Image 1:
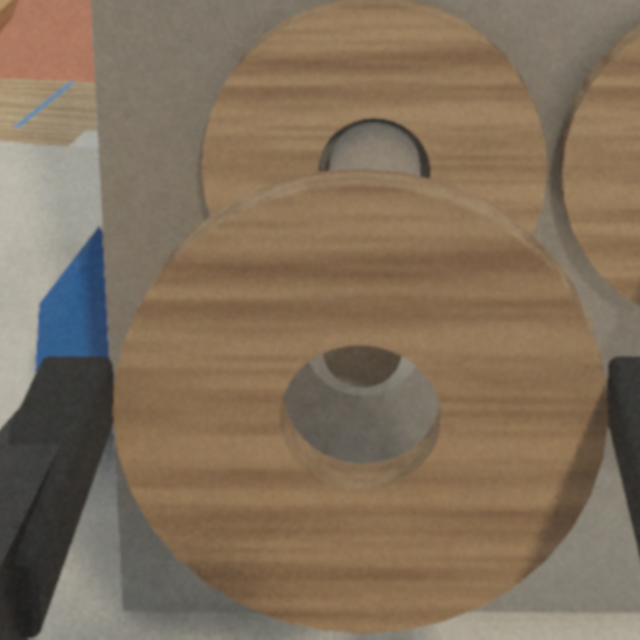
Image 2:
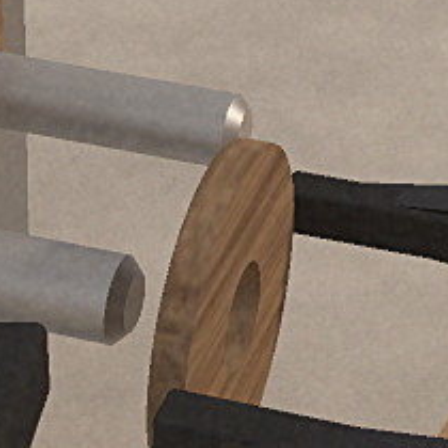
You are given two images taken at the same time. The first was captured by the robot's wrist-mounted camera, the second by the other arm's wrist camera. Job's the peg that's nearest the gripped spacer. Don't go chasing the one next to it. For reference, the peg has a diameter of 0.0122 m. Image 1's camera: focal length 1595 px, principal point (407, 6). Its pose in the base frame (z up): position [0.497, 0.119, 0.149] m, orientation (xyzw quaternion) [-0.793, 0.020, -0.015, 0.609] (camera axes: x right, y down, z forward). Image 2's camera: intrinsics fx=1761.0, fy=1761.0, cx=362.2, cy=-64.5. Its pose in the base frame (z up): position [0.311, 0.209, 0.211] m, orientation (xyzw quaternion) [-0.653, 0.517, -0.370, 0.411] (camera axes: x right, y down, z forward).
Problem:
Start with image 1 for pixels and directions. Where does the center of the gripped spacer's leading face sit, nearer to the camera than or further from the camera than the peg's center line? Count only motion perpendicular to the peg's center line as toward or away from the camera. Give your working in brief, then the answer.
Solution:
Image 1: leading end at (362, 393), peg at (362, 351)
Image 2: leading end at (208, 310), peg at (134, 302)
Let g be the gap along the axis, d the offset away from image 1's camera, and s the offset to the right in image 1
s ≈ 0.3 mm
In image 1 it looks 4.0 mm out along the axis: 0.46 g + 0.89 d = 4.0
In image 2 it looks 9.8 mm out along the axis: 0.96 g + 0.16 d + 0.24 s = 9.8
Solving: g = 10.3 mm, d = -0.8 mm
Final answer: Nearer
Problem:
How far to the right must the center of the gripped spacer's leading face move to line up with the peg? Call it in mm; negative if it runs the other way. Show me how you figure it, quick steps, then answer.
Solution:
Leading end at (362, 393), peg at (362, 351)
Gap along the axis ≈ 10.3 mm
Pushed straight on, it lands at (365, 344)
Its miss has a component of 2.6 px to the right
Scale that way ≈ 9.71 px/mm
Offset = 2.6 / 9.71 = 0.3 mm
Final answer: -0.3
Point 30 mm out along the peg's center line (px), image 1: (351, 516)
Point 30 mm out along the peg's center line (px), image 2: (351, 346)
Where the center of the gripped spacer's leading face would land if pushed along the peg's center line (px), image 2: (135, 296)
